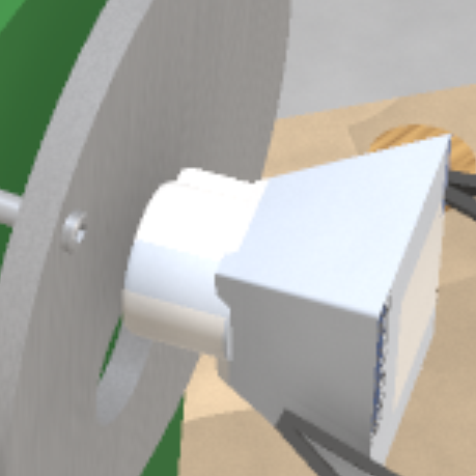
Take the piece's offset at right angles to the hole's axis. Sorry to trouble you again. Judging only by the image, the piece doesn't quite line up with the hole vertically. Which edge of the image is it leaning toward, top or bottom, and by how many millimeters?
Top, 17 mm

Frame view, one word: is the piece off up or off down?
up

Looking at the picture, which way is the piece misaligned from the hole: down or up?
Up

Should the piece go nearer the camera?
No

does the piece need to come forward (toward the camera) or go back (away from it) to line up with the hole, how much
back, 21 mm

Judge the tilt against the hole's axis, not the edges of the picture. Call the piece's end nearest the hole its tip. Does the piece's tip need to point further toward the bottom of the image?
No

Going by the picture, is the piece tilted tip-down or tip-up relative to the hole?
tip-down

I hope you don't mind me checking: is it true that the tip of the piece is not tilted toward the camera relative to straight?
No

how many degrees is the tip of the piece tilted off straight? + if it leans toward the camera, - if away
+2°
